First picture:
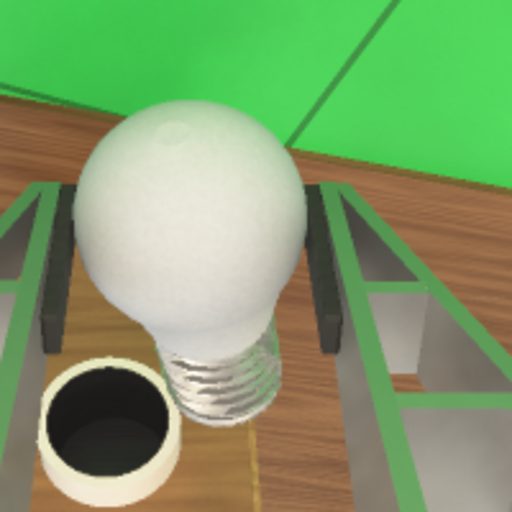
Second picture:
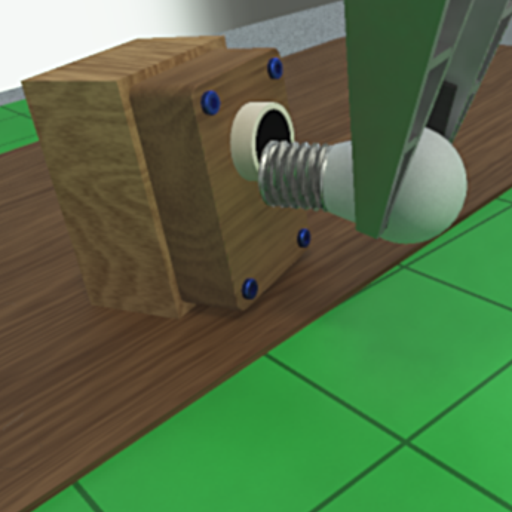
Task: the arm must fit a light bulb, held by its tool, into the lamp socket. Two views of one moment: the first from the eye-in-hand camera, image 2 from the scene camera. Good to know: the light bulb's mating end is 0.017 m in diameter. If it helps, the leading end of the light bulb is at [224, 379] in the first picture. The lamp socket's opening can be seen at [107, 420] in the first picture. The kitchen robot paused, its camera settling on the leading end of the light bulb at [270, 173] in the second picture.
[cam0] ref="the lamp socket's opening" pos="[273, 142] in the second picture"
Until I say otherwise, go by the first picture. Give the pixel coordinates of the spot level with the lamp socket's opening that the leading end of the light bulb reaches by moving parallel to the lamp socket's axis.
[222, 409]
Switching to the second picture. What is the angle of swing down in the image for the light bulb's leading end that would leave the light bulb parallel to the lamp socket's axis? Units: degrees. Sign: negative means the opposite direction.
1
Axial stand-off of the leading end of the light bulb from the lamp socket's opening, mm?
8.9 mm
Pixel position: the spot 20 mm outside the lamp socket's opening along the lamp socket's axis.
[338, 145]
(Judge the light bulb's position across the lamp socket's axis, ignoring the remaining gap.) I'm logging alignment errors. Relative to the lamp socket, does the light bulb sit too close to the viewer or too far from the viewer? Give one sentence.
It sits too close to the viewer.
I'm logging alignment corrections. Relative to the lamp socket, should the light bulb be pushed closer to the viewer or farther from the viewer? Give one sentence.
It should be pushed farther from the viewer.
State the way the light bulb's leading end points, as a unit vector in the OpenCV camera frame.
[-0.96, -0.10, 0.27]
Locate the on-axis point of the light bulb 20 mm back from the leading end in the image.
[346, 179]
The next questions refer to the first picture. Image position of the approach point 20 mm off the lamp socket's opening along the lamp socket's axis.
[99, 351]
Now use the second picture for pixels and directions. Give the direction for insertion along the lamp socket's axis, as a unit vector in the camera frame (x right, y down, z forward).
[-0.90, -0.08, 0.43]
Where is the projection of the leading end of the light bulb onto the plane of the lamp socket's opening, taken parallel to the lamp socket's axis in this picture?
[240, 171]
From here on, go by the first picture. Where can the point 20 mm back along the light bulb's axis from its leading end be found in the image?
[206, 294]
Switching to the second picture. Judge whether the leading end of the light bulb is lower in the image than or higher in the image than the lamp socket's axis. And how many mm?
lower, 8.0 mm
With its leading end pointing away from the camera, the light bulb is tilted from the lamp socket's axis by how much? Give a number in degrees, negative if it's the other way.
-10
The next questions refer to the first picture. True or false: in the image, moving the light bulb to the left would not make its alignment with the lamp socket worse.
True
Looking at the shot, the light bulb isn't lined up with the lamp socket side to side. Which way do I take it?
Left
